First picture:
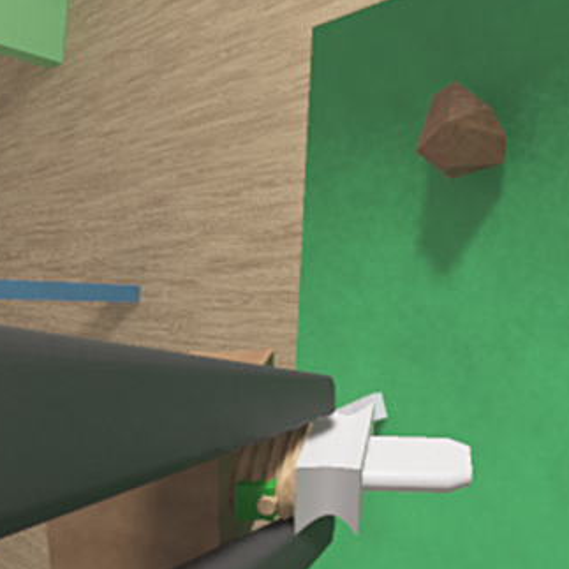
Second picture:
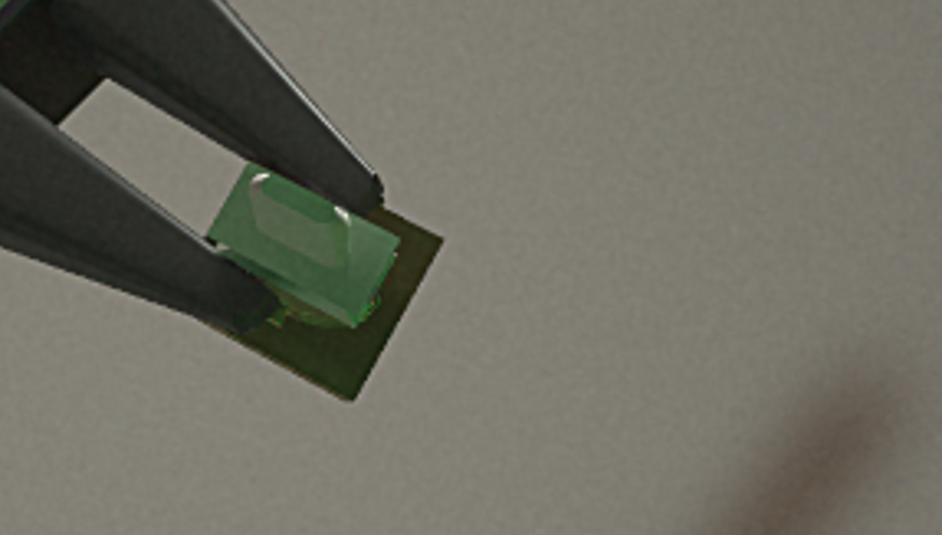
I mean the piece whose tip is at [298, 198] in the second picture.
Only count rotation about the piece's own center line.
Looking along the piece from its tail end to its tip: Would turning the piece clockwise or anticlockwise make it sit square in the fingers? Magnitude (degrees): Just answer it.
Anticlockwise, 14 degrees
